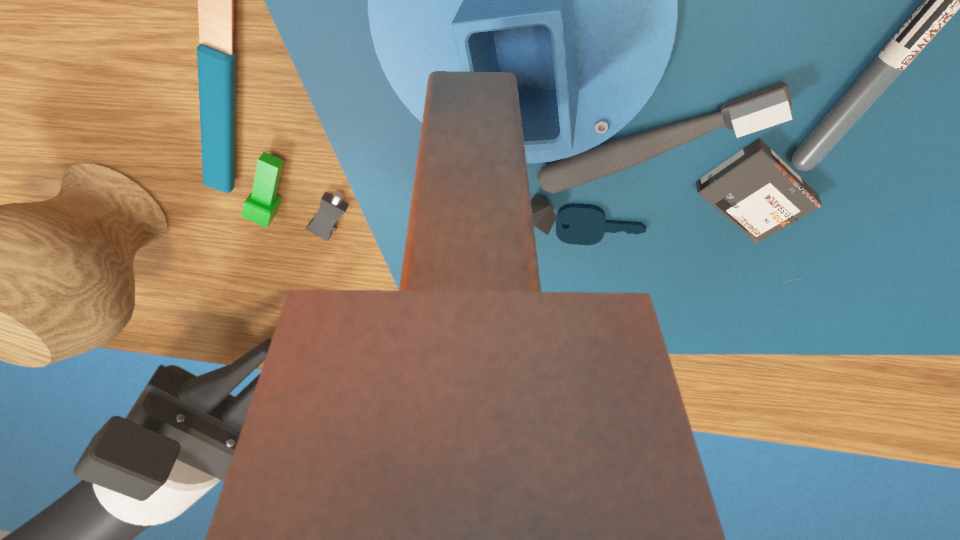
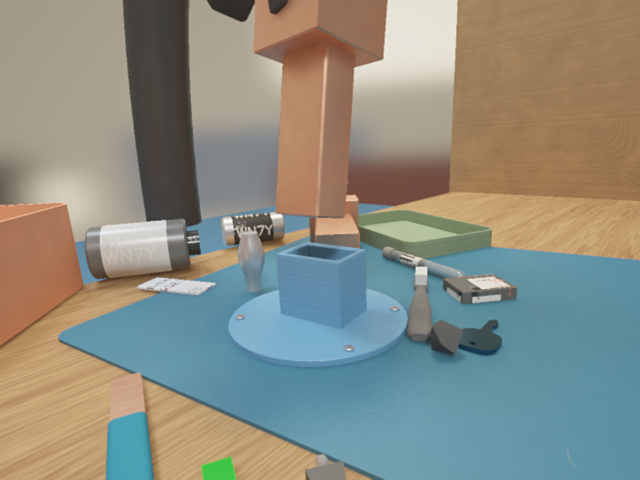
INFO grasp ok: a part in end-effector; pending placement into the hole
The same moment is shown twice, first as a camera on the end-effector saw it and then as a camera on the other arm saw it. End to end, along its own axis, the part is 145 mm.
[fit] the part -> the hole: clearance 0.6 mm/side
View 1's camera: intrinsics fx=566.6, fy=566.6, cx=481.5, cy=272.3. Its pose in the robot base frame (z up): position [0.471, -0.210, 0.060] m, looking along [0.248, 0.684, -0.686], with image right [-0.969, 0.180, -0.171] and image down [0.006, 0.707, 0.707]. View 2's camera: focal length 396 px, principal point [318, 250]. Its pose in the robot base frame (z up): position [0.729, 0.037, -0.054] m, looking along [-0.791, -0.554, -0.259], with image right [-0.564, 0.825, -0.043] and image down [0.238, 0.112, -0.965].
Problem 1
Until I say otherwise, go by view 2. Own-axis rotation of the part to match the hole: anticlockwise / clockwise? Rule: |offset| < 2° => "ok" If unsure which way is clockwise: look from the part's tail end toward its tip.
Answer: anticlockwise
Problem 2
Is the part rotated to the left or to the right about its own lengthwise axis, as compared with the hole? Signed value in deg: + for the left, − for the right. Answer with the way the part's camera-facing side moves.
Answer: +12
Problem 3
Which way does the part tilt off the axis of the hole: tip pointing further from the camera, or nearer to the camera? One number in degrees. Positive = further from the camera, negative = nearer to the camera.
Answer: -9
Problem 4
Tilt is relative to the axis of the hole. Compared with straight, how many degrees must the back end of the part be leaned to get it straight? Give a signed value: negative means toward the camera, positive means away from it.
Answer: -9°
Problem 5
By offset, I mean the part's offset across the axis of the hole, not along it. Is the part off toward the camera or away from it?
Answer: toward
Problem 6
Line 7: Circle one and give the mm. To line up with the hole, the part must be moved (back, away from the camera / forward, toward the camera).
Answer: Back, away from the camera, 9 mm
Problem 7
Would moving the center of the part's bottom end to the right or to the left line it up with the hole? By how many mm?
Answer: 7 mm right
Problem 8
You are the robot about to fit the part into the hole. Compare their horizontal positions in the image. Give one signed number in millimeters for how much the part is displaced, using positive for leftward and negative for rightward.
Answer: +7 mm
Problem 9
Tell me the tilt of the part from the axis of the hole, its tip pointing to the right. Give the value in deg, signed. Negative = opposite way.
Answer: -6
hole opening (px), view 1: [515, 90]
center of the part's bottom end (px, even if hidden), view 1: [472, 131]
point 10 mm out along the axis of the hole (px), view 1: [512, 104]
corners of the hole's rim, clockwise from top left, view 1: [465, 34], [549, 25], [560, 140], [487, 145]
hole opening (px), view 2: [321, 251]
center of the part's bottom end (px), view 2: [309, 216]
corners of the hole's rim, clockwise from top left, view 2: [284, 252], [308, 243], [357, 250], [336, 260]
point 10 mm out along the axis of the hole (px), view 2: [320, 237]
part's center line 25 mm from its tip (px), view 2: [311, 178]
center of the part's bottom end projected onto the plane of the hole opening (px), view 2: [311, 255]
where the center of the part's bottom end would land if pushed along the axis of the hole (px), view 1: [485, 92]
